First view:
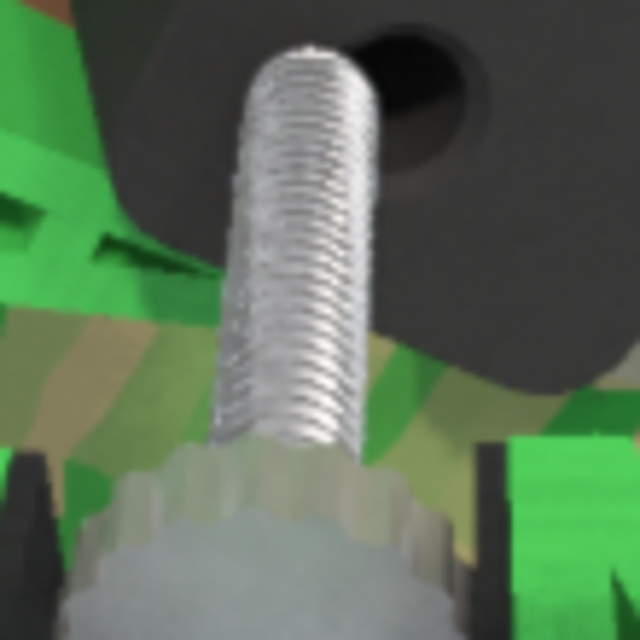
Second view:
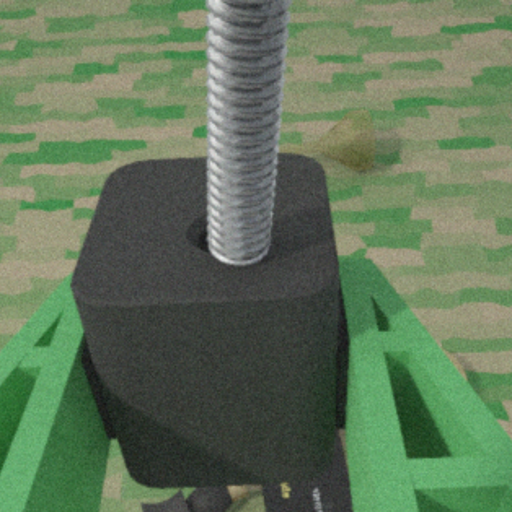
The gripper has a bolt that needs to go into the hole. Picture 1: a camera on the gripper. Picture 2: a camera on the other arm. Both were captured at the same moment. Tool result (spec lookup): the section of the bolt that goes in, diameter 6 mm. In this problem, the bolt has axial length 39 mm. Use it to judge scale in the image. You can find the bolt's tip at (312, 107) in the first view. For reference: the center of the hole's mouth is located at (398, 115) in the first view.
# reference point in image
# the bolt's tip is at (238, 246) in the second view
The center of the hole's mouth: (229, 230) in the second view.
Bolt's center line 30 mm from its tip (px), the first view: (279, 512)
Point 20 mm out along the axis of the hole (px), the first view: (495, 352)
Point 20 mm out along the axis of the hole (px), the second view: (206, 11)
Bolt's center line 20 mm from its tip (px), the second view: (247, 35)
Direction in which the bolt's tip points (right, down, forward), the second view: [-0.08, 0.59, 0.80]
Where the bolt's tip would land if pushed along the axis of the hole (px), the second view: (239, 252)
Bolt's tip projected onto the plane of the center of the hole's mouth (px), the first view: (309, 100)
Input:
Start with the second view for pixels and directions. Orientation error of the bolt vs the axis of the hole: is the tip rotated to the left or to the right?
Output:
Left
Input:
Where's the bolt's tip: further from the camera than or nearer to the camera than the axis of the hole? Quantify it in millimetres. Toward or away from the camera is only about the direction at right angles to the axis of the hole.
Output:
Nearer, 4.2 mm
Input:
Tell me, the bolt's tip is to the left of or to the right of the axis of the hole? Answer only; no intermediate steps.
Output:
Right
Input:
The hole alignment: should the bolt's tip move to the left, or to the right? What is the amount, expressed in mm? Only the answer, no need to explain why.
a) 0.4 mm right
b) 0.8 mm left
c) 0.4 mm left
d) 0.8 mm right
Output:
b
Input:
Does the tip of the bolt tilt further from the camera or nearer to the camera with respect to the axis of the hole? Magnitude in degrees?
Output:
Further, 10.5 deg
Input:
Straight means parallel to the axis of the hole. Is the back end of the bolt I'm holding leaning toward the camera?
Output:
Yes.
